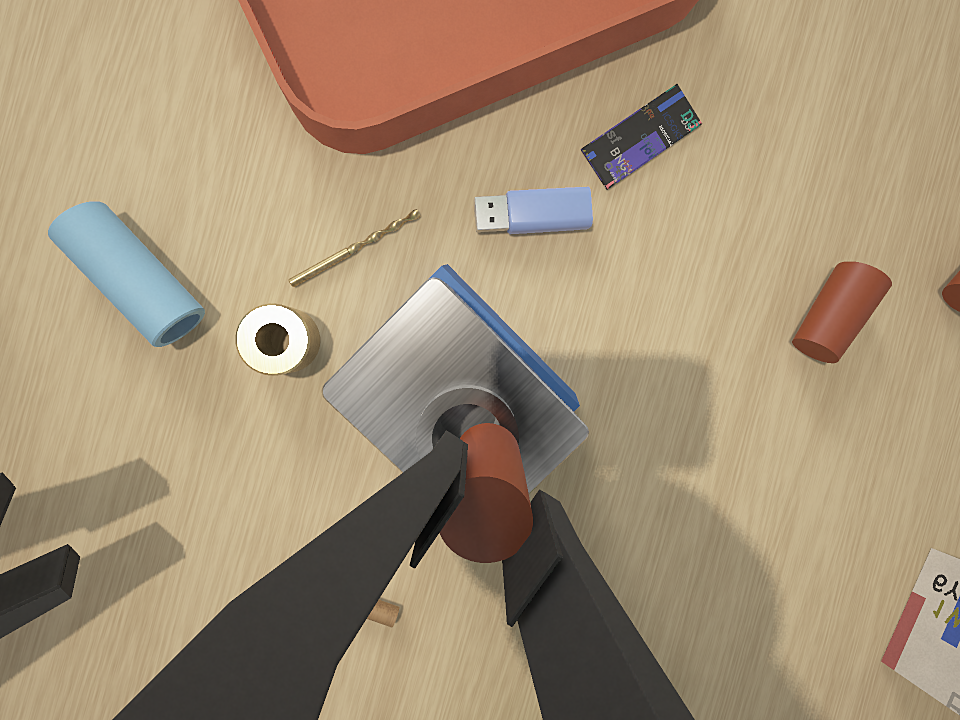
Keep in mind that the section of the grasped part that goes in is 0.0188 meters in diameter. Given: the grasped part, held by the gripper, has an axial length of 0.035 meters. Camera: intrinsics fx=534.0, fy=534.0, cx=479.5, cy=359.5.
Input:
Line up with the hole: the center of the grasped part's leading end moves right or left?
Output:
left

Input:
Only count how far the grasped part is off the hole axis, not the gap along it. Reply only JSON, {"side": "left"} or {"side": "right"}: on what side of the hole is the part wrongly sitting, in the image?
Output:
{"side": "right"}

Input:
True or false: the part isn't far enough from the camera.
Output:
False

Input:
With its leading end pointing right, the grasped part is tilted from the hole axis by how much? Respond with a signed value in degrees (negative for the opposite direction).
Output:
3.4

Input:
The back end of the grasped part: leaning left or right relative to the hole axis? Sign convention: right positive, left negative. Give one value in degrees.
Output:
-3.4

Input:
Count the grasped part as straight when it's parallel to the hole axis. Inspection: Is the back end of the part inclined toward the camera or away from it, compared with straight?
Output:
The back end is inclined 6.8° away from the camera.

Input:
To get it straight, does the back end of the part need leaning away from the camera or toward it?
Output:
Toward the camera
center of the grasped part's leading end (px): (487, 453)
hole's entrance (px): (467, 438)
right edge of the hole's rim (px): (502, 436)
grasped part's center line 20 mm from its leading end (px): (486, 487)
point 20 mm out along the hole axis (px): (467, 461)
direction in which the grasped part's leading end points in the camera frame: [0.03, -0.23, 0.97]
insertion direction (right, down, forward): [-0.02, -0.11, 0.99]
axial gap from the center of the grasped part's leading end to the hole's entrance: 0.0024 m
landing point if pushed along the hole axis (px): (487, 450)
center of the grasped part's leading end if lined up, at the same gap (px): (467, 441)
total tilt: 7.6°
